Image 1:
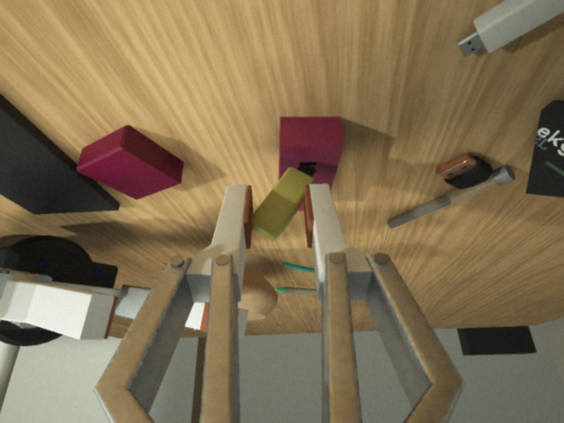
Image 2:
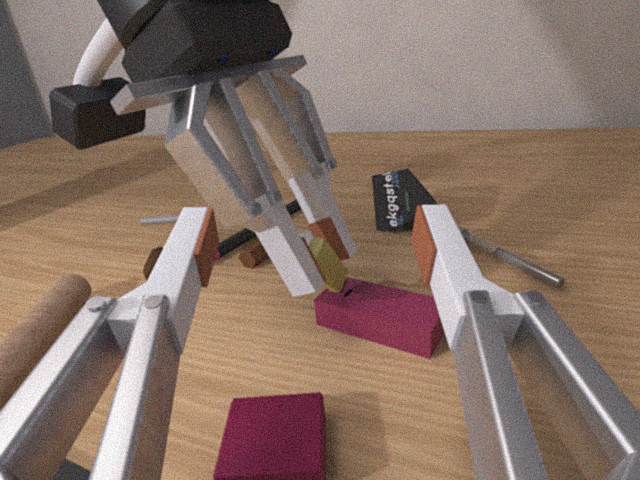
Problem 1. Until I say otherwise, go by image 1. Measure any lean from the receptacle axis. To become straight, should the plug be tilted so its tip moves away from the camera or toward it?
It should be tilted so its tip moves toward the camera.
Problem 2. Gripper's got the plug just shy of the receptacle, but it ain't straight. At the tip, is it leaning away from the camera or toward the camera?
Away
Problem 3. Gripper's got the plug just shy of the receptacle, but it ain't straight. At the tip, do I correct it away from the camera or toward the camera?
Toward
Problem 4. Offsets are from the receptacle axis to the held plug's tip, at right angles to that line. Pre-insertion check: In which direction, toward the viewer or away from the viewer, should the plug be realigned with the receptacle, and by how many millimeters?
Away from the viewer, 3.0 mm
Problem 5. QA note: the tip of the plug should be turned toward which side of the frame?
Left
